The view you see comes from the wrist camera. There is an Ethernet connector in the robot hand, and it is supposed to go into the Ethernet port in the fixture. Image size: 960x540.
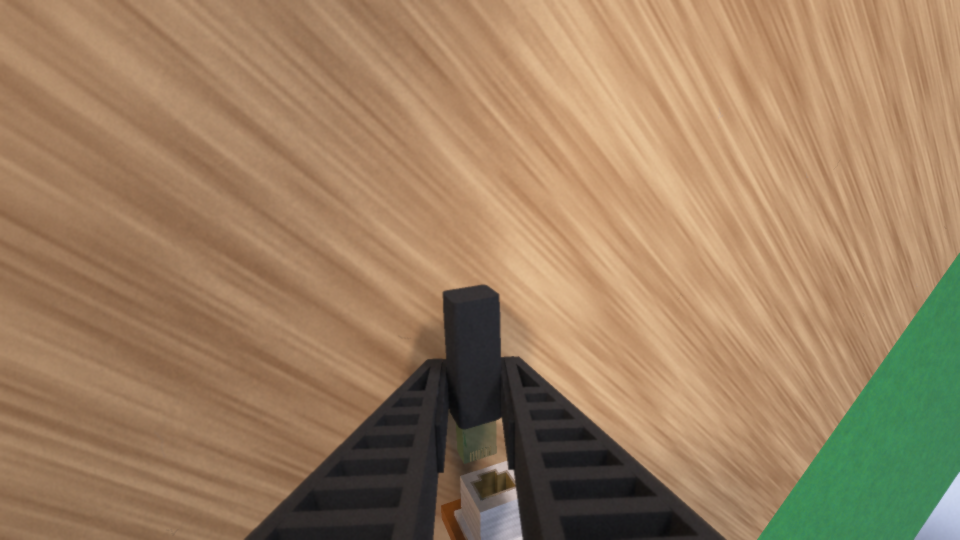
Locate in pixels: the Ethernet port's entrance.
(494,484)
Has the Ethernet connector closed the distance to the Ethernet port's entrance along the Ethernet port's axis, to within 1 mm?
no
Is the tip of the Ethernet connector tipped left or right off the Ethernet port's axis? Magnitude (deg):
1° right
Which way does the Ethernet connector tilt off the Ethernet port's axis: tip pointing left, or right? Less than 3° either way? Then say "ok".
ok
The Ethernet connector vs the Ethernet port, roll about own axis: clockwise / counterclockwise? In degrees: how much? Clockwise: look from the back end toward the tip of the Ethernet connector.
1° clockwise
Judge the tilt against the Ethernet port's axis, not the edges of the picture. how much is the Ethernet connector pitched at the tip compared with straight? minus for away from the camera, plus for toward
-2°
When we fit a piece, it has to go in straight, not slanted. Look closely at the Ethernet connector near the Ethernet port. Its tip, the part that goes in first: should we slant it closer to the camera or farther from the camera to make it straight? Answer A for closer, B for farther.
A
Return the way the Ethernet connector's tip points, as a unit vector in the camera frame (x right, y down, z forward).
[0.03, 0.95, 0.32]
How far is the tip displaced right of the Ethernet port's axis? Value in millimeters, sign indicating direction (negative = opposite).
-5.7
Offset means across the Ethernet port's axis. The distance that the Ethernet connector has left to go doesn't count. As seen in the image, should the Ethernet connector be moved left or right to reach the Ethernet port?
Right
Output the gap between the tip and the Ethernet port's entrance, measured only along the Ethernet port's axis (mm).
11.1
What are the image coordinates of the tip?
(477,453)
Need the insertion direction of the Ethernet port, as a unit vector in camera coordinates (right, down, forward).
[0.01, 0.96, 0.28]
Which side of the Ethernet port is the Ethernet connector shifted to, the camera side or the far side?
The far side, 2.1 mm.
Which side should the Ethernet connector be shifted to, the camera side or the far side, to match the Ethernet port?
The camera side, 2.1 mm.
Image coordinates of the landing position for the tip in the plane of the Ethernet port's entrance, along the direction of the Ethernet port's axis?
(477,480)
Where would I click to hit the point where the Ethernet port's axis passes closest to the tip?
(494,456)
